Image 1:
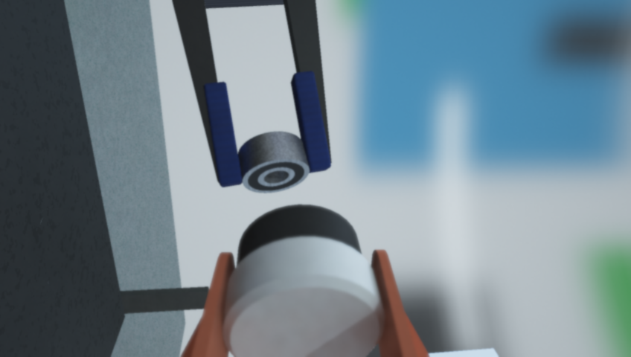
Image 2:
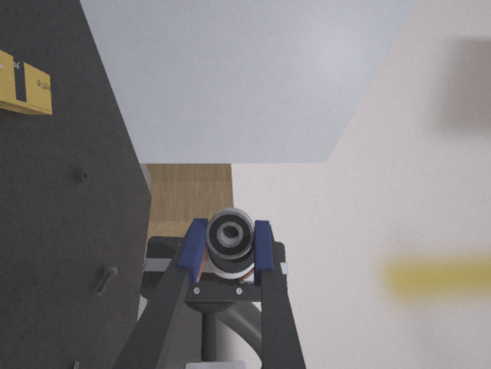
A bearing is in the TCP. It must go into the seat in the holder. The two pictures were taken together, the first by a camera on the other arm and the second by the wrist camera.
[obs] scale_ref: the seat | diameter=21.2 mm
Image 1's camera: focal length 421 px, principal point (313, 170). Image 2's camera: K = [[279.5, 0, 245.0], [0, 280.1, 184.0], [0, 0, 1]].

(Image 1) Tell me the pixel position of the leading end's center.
(276, 177)

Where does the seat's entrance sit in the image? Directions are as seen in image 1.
(299, 252)

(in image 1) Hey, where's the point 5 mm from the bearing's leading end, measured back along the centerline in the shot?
(273, 163)

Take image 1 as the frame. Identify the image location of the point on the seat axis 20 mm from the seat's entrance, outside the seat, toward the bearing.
(295, 202)

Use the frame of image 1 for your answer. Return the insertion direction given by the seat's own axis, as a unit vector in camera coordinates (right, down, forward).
[0.09, 0.55, -0.83]

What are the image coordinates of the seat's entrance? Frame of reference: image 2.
(234, 243)

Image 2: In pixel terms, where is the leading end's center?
(231, 230)

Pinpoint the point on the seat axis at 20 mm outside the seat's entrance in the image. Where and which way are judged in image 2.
(239, 233)

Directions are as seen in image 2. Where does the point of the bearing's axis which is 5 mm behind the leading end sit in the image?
(230, 232)

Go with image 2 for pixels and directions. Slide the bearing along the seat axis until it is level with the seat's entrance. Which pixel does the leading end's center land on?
(225, 245)

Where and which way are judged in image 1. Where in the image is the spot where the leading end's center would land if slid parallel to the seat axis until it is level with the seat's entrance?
(277, 249)

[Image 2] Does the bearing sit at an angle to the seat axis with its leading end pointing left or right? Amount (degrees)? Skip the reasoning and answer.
8.9° right

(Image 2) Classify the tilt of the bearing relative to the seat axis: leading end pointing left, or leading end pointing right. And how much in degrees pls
8.9° right

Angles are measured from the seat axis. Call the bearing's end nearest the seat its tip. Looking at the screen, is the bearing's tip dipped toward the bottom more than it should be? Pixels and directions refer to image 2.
No

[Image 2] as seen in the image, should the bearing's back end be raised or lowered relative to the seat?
it should be raised.

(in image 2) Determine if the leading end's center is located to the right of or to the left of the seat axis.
Left

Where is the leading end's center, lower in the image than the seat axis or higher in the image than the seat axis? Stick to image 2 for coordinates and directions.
Lower

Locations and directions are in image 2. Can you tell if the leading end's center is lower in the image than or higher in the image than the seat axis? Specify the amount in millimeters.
1.3 mm lower
